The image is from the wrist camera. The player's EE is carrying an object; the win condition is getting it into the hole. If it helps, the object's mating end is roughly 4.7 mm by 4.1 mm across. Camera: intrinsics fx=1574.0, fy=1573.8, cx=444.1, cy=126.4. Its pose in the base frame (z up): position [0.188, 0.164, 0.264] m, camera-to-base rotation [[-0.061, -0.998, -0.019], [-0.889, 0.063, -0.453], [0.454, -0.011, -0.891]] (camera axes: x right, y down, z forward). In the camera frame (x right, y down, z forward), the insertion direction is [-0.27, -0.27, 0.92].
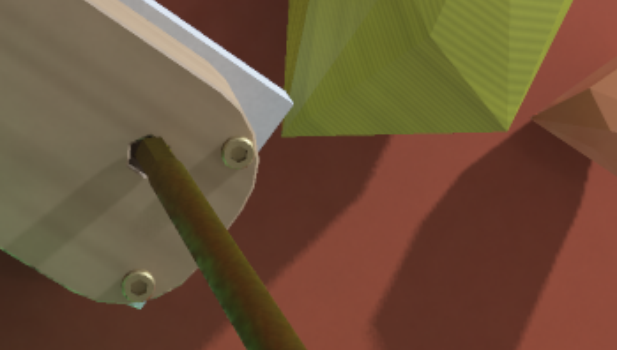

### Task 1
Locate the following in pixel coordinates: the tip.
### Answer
(152, 151)

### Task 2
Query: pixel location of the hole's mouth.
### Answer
(148, 156)

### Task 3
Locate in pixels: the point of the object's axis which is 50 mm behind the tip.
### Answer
(243, 297)

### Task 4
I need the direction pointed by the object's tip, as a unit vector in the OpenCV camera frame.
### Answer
[-0.35, -0.28, 0.90]

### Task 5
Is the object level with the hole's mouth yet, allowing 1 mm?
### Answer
yes

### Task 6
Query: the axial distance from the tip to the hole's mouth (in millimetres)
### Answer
0.3 mm

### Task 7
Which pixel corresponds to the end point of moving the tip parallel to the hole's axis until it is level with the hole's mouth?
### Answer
(152, 151)

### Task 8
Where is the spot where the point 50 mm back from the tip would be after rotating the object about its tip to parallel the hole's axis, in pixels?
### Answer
(200, 298)

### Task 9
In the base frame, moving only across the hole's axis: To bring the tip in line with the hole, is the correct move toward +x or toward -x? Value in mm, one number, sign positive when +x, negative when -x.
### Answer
-0.6

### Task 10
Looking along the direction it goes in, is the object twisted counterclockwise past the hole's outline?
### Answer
No.

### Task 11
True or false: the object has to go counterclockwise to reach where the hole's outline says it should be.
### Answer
True.

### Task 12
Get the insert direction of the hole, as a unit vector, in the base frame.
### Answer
[0.27, -0.20, -0.94]

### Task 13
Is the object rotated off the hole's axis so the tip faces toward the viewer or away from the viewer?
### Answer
toward

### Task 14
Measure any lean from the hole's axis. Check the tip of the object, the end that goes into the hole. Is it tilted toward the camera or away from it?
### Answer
Toward the camera

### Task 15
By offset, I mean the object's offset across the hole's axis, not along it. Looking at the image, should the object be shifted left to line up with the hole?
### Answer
Yes

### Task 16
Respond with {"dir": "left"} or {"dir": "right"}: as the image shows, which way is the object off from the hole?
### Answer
{"dir": "right"}

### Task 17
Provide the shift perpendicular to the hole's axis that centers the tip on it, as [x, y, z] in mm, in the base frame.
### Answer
[-0.6, 0.5, -0.3]

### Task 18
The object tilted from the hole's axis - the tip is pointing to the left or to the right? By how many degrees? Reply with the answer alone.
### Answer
left, 5°

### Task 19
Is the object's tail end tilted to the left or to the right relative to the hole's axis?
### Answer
right

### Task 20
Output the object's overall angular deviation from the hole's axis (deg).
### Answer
5°
